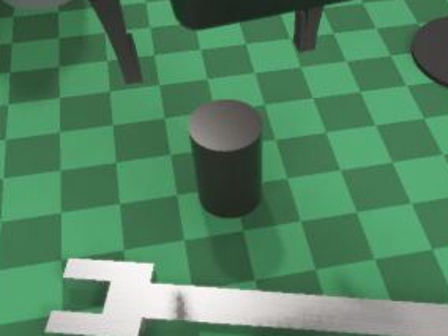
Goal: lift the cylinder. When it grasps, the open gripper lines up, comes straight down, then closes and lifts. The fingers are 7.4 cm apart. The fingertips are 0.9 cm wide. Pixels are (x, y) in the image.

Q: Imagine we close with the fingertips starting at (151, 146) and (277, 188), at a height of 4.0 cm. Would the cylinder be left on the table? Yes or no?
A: Yes
